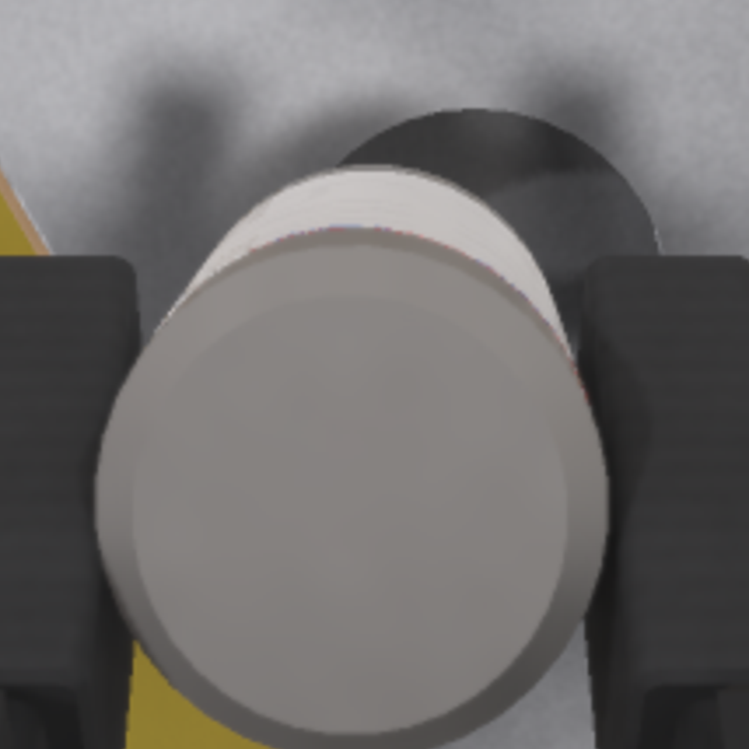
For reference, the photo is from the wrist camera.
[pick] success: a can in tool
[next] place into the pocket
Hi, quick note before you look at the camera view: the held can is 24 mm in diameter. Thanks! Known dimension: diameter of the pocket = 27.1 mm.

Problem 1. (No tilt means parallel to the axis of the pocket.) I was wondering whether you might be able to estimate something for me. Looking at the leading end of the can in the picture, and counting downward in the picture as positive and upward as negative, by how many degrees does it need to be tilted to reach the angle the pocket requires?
-5.1°
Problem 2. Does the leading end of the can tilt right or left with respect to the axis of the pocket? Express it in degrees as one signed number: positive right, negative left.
0.7
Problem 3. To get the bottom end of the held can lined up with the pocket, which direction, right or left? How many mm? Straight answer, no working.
Right, 6.9 mm
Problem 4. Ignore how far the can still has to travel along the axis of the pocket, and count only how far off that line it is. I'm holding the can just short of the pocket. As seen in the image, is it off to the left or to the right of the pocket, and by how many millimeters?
To the left, 6.9 mm
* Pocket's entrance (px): (474, 301)
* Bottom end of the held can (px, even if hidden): (373, 345)
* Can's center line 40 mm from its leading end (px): (350, 504)
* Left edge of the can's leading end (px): (220, 344)
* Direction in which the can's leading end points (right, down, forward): [0.03, 0.03, 1.00]
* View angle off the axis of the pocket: 14.5°
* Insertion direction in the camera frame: [0.02, -0.06, 1.00]
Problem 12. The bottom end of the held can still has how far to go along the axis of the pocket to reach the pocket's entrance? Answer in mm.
Hard to tell from nearly end-on: probably 3 to 19 mm. A side view would help.
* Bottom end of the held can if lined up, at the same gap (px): (479, 338)
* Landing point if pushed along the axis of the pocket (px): (375, 308)
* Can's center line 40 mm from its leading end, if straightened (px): (360, 581)
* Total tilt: 5.2°
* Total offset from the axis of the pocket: 6.9 mm
